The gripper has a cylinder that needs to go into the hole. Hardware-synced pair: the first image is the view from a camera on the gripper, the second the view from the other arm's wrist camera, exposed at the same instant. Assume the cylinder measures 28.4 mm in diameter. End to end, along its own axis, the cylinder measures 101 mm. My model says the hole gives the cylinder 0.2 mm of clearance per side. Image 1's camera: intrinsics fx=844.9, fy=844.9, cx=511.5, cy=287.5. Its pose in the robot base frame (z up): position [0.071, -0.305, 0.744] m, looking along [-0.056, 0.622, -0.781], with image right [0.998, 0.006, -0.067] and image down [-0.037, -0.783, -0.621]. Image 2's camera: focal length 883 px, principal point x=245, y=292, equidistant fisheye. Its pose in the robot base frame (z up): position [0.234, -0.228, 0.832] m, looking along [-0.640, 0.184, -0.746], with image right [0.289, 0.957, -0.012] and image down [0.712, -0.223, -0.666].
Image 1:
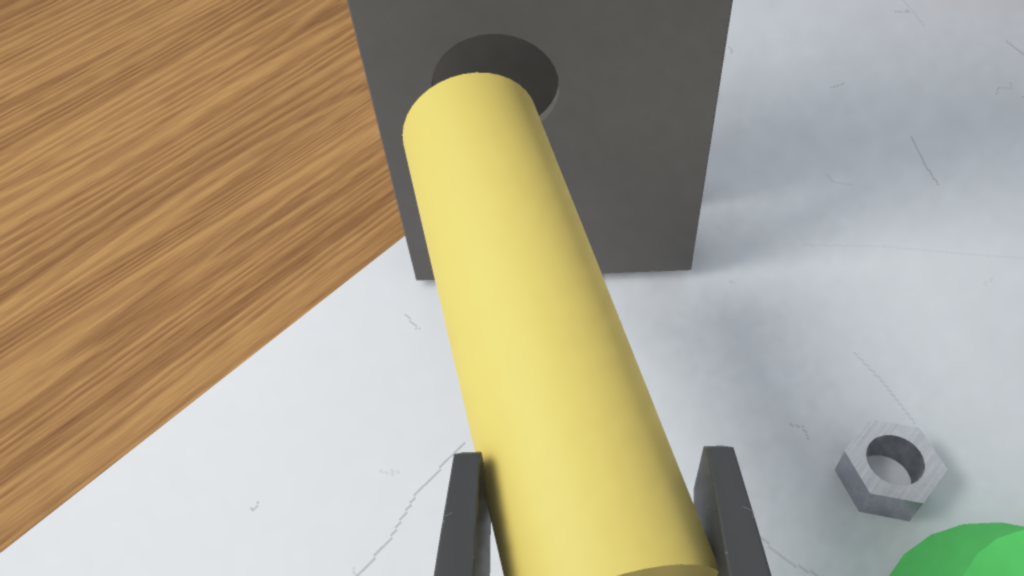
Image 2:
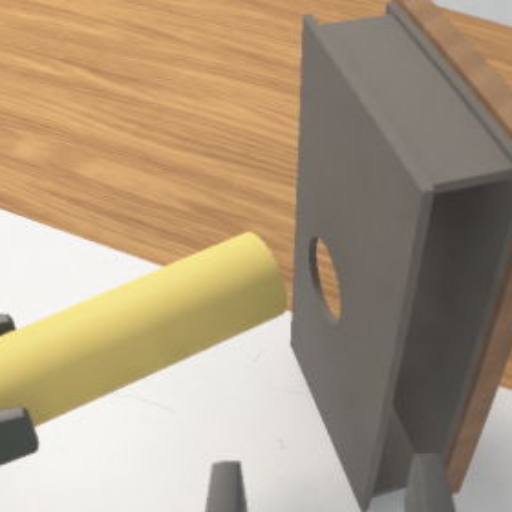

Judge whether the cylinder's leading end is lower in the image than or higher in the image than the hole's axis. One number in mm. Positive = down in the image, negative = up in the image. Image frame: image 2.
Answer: -6

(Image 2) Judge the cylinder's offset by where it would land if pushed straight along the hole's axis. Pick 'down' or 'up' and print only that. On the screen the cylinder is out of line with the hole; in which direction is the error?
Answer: up

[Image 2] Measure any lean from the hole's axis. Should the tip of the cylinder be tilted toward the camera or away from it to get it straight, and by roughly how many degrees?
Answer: Toward the camera, 9°

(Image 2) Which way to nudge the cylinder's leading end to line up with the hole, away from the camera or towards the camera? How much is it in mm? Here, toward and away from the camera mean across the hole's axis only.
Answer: 0 mm
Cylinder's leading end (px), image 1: x=470, y=130
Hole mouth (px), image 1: x=495, y=88
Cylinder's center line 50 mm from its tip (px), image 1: x=528, y=315
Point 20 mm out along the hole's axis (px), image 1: x=493, y=148
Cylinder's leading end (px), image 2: x=263, y=274
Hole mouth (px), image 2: x=324, y=280
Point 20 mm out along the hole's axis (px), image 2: x=264, y=294
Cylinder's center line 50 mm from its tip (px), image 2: x=120, y=337
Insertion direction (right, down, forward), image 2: [0.96, -0.22, 0.18]
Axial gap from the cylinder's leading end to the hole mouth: 19 mm
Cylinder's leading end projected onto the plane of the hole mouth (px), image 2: x=320, y=261
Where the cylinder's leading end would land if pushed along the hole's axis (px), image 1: x=473, y=73
